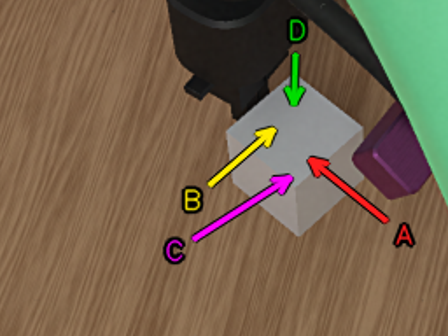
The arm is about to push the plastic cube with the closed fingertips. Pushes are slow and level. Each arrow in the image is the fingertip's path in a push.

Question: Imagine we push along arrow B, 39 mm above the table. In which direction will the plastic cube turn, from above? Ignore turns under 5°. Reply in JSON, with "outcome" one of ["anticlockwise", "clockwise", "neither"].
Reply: {"outcome": "clockwise"}
